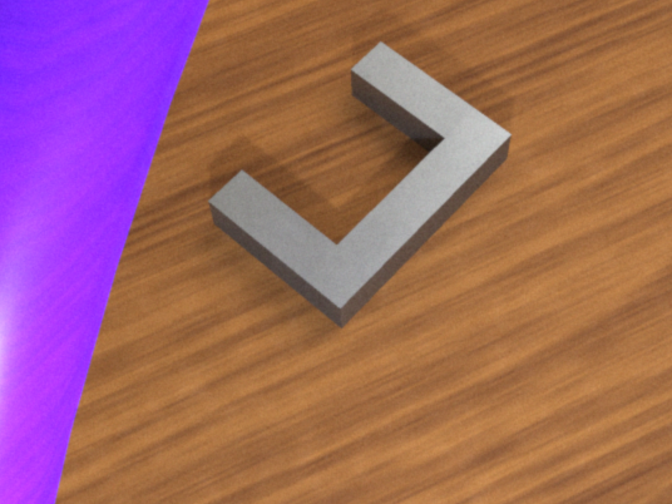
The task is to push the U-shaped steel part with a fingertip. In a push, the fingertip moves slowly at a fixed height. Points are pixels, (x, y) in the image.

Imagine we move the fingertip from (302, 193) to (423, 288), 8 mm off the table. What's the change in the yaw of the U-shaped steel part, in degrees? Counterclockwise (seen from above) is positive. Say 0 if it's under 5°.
27
